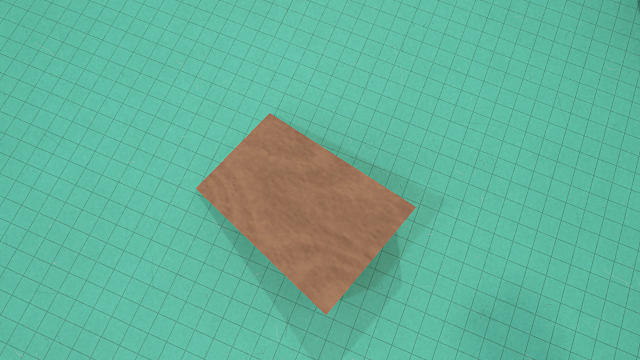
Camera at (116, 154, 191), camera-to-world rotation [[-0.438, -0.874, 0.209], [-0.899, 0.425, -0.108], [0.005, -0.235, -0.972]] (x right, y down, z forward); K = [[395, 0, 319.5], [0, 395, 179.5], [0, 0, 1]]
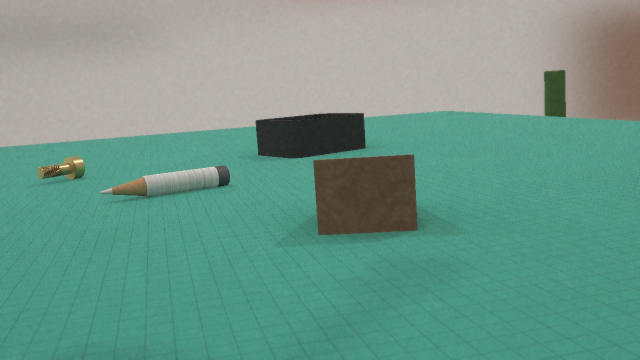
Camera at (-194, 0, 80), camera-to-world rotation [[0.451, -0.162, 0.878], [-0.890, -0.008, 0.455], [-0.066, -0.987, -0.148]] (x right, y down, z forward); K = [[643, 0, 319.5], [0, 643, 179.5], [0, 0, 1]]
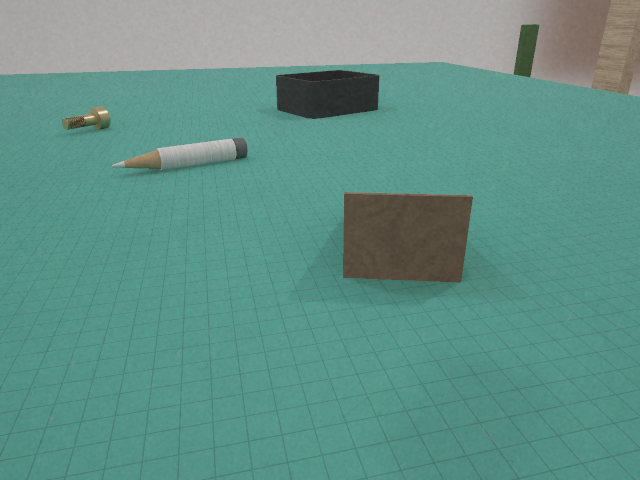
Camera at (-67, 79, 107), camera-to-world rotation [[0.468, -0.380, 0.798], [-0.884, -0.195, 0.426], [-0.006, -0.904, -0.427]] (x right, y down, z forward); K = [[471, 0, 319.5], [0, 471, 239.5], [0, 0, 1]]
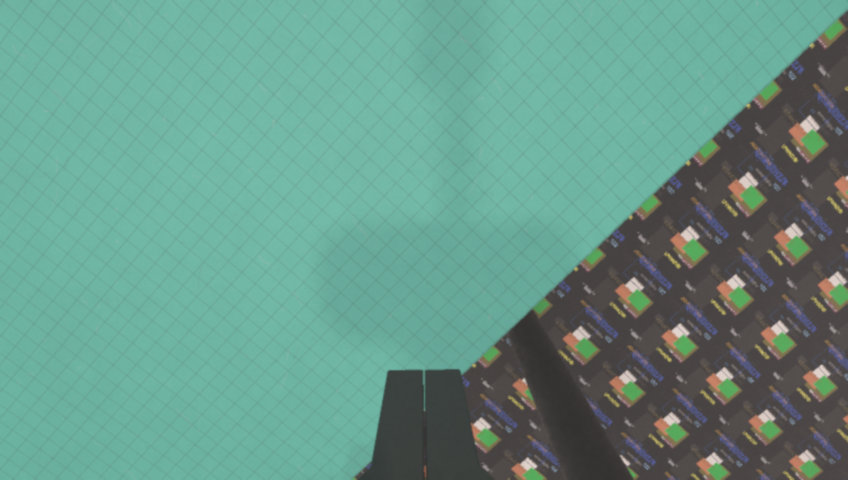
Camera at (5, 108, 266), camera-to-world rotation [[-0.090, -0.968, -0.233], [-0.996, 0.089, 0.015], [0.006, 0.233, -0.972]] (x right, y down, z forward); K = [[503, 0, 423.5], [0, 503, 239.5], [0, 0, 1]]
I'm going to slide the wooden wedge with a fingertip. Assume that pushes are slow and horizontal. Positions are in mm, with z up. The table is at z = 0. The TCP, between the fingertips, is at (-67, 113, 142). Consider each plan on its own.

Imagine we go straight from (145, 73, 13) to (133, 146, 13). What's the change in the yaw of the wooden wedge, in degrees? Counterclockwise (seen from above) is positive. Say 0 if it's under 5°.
-42

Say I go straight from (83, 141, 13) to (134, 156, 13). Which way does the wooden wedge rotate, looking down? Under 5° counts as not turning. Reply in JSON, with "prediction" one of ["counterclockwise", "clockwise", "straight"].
{"prediction": "clockwise"}

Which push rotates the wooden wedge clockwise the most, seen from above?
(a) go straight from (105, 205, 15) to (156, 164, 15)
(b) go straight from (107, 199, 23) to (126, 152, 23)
(a)

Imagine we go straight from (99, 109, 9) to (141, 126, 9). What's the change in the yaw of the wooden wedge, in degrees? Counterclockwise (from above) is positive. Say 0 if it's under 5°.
21

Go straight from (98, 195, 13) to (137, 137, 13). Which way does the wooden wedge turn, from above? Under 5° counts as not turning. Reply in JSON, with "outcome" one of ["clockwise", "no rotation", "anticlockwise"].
{"outcome": "anticlockwise"}

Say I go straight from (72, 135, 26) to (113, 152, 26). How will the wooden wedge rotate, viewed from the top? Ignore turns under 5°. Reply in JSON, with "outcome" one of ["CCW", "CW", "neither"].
{"outcome": "CW"}

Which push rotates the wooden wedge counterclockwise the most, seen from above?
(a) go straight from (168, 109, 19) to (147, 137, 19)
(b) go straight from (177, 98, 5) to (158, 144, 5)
(b)

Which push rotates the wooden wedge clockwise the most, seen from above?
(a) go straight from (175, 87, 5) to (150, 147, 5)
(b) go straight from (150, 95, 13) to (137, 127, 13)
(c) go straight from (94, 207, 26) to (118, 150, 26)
(b)
